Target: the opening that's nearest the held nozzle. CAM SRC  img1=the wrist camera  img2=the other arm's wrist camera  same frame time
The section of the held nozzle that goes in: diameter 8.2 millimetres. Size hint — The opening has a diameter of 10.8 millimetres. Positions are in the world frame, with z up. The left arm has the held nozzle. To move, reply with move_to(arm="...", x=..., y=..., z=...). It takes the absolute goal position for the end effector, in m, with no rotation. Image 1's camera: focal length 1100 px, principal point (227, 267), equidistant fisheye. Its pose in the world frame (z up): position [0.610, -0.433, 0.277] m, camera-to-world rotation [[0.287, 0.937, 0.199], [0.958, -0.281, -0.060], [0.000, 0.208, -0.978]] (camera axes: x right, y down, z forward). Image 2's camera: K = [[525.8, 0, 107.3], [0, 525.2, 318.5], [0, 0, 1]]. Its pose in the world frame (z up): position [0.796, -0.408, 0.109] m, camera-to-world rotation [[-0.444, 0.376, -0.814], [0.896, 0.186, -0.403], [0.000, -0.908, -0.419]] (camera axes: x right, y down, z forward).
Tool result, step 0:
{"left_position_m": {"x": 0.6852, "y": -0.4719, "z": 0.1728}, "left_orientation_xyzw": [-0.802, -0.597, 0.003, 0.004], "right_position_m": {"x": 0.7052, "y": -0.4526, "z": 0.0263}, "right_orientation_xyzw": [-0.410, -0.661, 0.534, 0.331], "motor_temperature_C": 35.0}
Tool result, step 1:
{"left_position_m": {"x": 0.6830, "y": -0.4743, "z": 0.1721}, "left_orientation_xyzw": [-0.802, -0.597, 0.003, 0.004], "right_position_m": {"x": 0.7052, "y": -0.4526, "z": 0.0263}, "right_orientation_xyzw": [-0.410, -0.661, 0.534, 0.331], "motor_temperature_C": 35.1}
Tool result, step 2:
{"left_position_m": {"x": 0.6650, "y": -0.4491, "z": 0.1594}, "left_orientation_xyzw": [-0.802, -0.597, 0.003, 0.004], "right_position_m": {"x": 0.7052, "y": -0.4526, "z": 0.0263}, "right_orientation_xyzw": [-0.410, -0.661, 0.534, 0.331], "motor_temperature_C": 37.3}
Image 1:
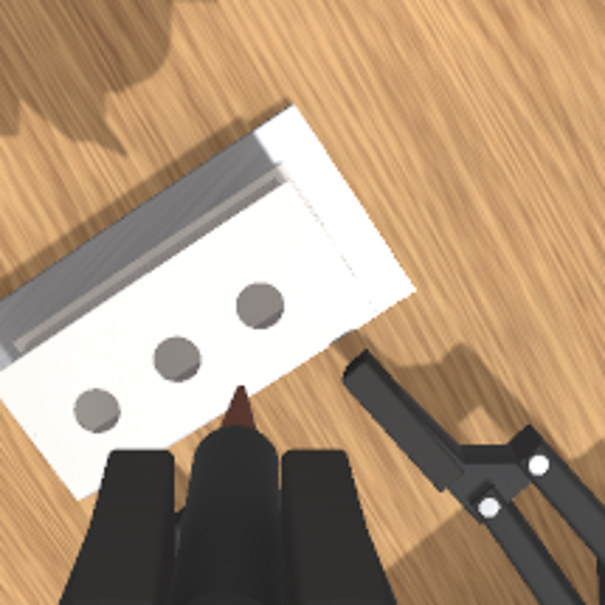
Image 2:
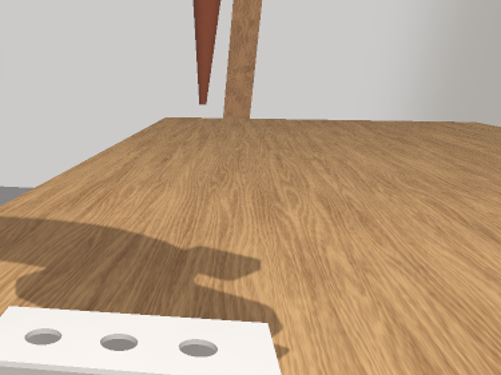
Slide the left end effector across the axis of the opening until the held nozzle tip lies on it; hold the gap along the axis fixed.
move_to(arm="left", x=0.6677, y=-0.4447, z=0.1594)
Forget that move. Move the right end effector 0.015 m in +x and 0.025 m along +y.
move_to(arm="right", x=0.7202, y=-0.4276, z=0.0263)
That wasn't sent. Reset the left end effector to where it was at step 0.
move_to(arm="left", x=0.6852, y=-0.4719, z=0.1728)
